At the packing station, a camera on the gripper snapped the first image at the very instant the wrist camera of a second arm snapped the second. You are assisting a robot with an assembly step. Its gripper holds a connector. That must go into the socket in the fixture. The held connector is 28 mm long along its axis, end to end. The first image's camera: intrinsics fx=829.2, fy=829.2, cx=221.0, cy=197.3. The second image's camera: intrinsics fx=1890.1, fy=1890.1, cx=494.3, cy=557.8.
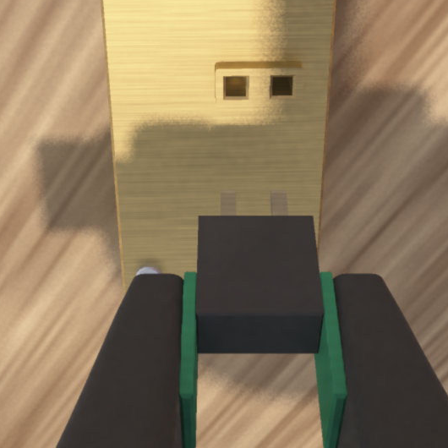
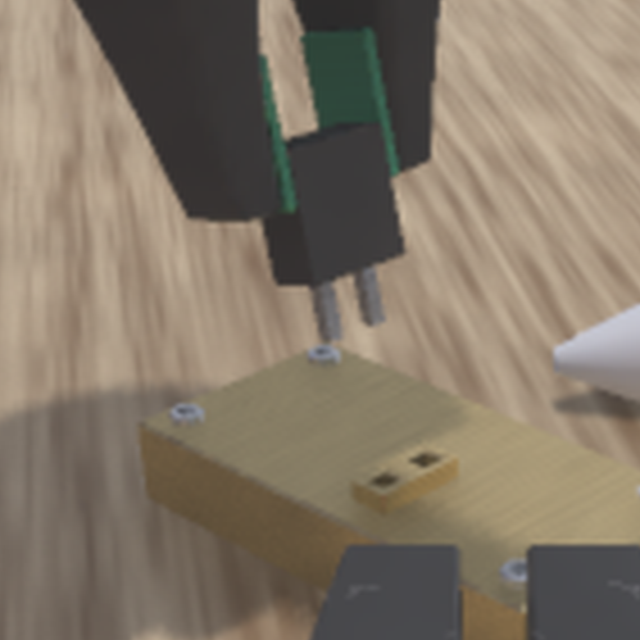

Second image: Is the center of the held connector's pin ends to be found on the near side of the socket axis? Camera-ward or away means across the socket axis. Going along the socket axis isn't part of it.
No

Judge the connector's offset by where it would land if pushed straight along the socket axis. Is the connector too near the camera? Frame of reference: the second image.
No

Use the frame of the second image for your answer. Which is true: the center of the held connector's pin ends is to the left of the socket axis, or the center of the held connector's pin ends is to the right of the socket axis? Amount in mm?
Left, 6.0 mm

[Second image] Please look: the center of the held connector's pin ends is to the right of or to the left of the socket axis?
Left

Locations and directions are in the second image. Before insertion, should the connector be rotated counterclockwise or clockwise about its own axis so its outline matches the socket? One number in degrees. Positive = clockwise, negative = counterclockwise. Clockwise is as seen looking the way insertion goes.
0.0

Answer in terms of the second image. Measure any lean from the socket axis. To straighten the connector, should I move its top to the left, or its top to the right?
Top to the right

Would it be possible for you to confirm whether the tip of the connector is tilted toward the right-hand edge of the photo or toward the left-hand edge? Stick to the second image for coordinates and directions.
It is tilted toward the right-hand edge.

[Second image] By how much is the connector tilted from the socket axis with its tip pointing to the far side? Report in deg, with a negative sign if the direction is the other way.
-11.0

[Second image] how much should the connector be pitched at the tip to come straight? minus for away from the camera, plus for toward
-11.0°

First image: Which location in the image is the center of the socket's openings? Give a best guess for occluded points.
[259, 87]

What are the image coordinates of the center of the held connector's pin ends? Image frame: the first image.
[253, 195]

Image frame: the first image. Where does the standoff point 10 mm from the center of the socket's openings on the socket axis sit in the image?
[263, 111]

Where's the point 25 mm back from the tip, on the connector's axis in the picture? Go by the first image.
[258, 319]

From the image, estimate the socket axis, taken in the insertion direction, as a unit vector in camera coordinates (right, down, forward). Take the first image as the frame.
[-0.03, -0.50, 0.86]

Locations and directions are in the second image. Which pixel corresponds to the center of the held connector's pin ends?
[353, 331]

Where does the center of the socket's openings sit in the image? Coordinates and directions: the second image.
[404, 468]

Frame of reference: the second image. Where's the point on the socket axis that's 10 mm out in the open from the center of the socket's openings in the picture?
[401, 405]

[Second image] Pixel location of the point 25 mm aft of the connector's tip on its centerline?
[318, 155]

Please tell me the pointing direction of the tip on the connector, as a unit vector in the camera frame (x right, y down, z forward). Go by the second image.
[0.17, 0.92, 0.35]

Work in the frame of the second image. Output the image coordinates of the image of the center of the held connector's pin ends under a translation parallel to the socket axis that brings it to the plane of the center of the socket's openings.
[360, 439]

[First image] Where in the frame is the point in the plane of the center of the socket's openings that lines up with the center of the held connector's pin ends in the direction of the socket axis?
[247, 146]

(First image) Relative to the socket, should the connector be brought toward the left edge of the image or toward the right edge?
It should be brought toward the right edge.

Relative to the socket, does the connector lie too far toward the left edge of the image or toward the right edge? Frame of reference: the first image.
It lies too far toward the left edge.
